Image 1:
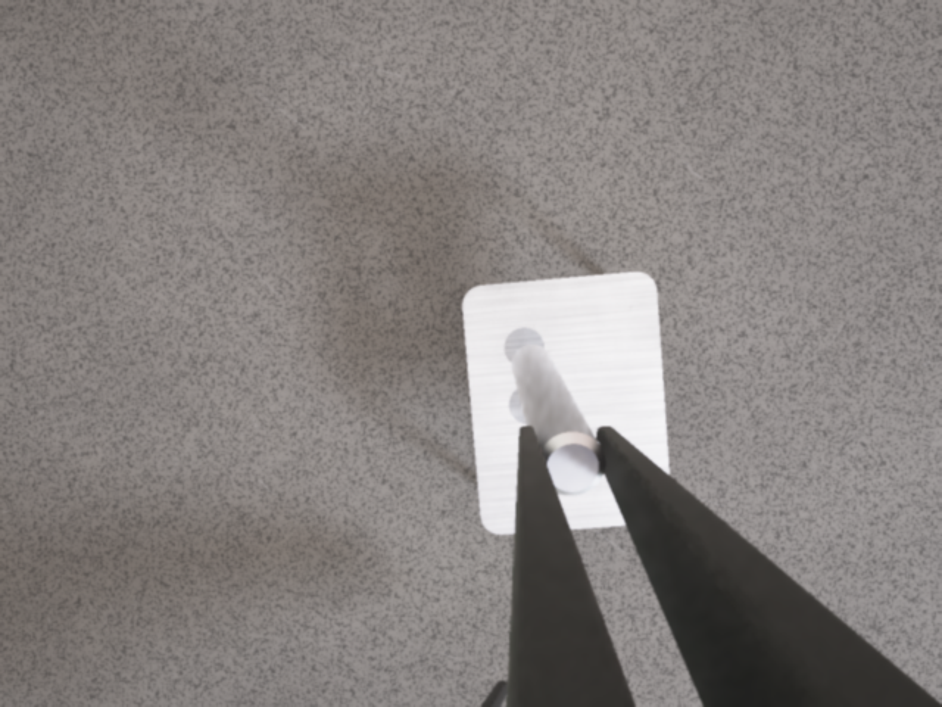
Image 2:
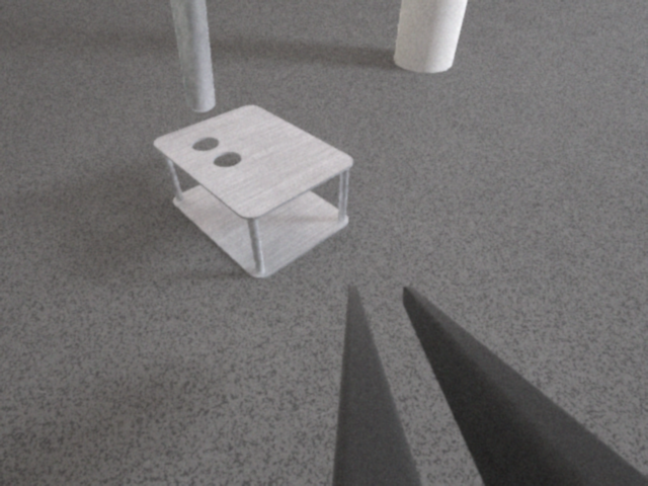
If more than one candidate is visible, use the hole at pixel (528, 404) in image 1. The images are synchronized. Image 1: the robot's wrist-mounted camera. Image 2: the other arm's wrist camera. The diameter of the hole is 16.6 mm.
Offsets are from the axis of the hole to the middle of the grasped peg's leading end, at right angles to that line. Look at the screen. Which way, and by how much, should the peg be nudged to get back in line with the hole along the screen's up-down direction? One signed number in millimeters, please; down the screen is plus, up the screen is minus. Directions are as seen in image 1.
+18.9 mm
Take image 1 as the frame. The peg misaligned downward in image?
No
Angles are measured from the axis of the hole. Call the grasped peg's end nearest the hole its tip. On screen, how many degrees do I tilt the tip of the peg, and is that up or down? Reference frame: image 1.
9°, down
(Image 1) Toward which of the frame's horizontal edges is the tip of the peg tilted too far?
Toward the top edge
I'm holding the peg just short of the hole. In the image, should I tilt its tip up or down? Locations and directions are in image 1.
Down
